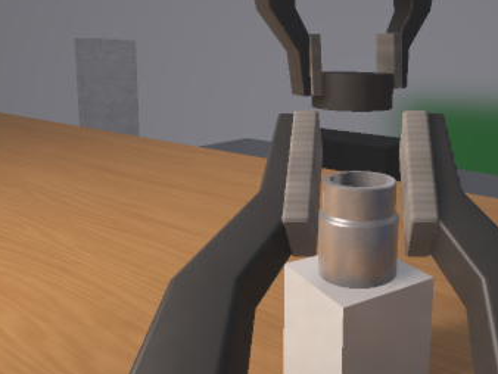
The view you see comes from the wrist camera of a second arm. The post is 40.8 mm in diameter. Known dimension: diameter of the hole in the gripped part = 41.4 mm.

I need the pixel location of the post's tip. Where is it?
(360, 179)

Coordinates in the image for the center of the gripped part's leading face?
(352, 107)

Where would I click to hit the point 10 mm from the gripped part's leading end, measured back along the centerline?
(352, 89)

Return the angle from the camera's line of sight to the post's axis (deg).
76°

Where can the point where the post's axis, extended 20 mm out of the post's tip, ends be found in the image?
(361, 143)

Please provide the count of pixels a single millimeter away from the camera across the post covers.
0.4

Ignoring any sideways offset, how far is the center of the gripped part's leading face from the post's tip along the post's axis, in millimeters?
39.2 mm

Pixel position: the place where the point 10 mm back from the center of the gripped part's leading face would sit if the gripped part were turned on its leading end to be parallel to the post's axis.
(352, 89)

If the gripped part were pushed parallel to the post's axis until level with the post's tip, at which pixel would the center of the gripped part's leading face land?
(350, 175)

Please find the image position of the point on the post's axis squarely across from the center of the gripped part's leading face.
(362, 108)

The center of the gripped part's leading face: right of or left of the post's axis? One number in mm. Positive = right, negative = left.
-5.6

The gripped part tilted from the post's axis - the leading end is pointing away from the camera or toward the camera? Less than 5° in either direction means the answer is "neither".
neither

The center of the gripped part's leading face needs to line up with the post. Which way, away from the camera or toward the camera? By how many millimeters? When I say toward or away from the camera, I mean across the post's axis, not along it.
Unclear from this view: somewhere between 19.0 mm toward and 5.0 mm toward. A closer look or another angle would help.

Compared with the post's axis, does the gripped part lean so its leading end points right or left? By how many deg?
0°
